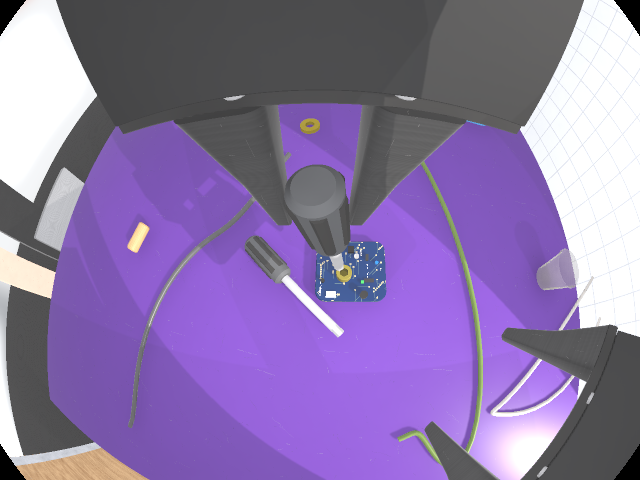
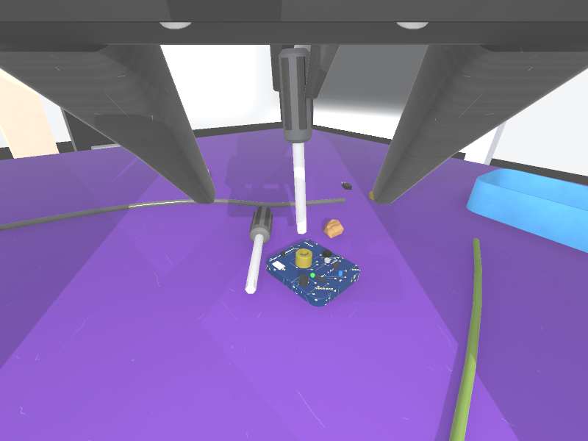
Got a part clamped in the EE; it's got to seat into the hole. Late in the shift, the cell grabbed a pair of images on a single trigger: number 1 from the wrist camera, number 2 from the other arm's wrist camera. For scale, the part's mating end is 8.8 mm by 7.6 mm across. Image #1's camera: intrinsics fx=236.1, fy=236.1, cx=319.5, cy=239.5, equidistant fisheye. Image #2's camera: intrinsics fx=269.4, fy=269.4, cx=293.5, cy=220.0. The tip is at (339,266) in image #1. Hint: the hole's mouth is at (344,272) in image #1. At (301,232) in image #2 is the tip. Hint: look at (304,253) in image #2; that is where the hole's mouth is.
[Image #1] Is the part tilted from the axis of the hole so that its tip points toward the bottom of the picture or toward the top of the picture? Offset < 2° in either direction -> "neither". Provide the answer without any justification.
up
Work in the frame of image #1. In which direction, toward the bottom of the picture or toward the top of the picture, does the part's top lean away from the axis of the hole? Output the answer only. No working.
down
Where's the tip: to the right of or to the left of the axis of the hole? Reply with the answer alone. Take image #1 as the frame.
left
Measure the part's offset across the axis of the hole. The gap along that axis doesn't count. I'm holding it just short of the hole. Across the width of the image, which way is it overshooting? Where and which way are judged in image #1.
To the left.
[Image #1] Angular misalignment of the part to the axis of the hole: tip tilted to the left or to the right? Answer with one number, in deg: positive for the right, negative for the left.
+4
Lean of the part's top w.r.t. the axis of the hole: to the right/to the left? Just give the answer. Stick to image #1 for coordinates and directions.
left
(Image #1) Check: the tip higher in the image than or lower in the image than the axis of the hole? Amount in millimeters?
0.5 mm higher
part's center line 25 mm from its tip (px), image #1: (337,260)
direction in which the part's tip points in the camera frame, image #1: [0.14, 0.30, 0.94]
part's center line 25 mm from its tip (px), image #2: (300,206)
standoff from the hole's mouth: 20.1 mm
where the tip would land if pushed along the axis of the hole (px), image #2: (300,250)
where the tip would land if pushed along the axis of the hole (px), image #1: (339,271)
